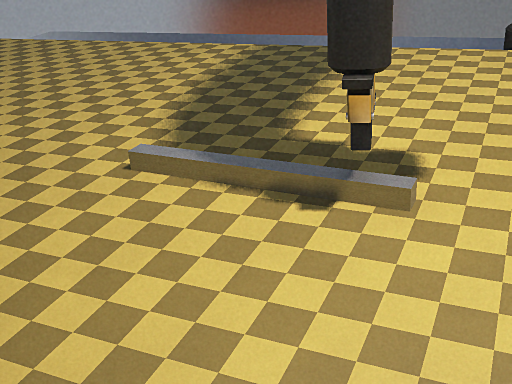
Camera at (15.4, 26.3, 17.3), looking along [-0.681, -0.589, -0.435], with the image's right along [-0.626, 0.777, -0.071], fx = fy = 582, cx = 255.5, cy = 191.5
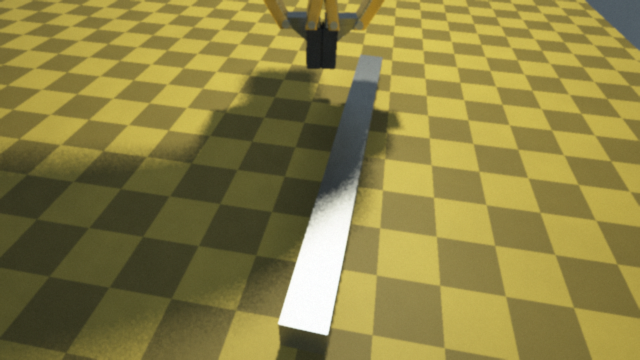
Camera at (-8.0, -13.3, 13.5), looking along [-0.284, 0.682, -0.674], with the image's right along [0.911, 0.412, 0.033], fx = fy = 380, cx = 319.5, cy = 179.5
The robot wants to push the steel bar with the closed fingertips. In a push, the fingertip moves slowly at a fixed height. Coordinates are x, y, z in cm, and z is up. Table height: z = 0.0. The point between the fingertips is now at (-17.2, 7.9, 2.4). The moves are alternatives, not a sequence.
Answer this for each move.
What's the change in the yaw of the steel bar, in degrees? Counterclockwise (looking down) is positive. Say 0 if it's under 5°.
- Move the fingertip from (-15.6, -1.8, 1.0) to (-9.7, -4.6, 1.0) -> 16
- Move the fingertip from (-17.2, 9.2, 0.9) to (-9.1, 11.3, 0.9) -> -33
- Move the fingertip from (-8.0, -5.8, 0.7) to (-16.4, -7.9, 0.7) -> -31
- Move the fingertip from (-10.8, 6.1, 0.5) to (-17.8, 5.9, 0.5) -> 31
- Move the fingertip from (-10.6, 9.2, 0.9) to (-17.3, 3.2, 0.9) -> 34
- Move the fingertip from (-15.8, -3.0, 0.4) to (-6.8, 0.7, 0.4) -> 41
